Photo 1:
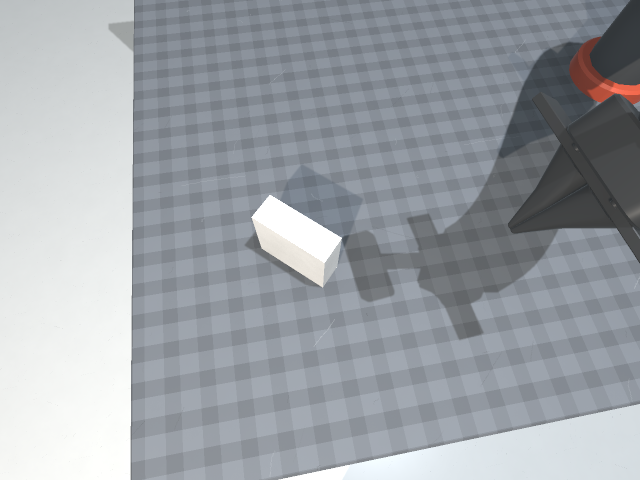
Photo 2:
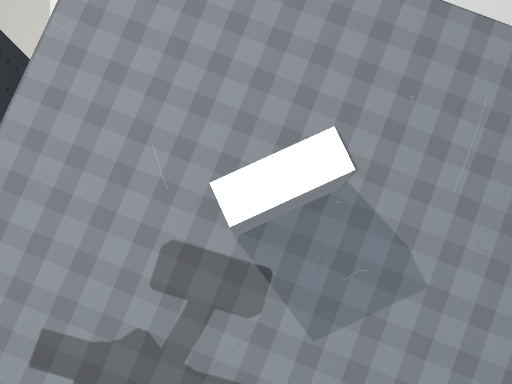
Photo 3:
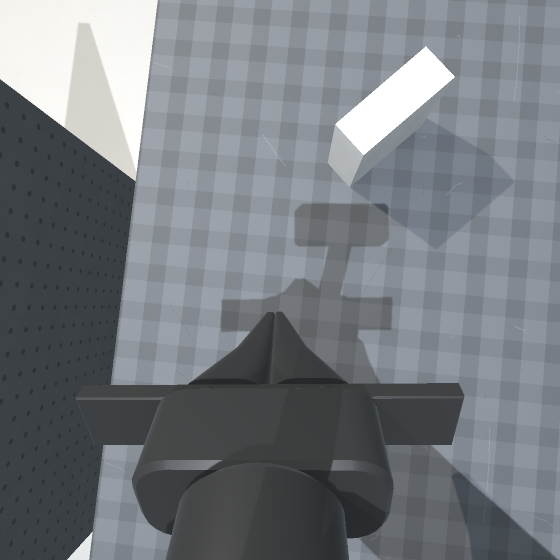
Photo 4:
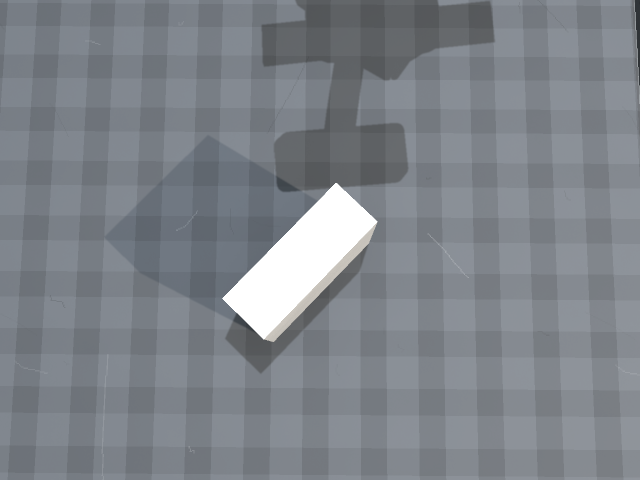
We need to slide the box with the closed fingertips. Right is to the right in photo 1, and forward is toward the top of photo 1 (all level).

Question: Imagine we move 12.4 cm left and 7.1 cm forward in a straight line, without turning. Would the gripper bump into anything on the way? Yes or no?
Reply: No
